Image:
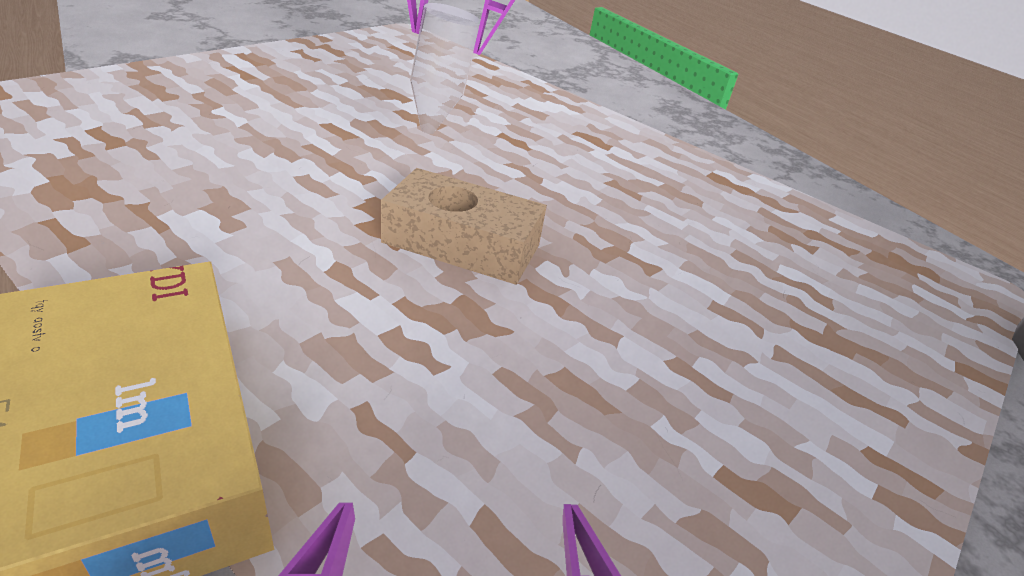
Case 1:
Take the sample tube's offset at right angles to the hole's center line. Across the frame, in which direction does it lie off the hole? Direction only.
left
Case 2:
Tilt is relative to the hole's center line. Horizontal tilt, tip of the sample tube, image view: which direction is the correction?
Right
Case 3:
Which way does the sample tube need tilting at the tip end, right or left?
Right
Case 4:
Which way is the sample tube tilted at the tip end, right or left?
Left
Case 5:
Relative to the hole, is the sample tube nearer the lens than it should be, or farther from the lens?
Nearer
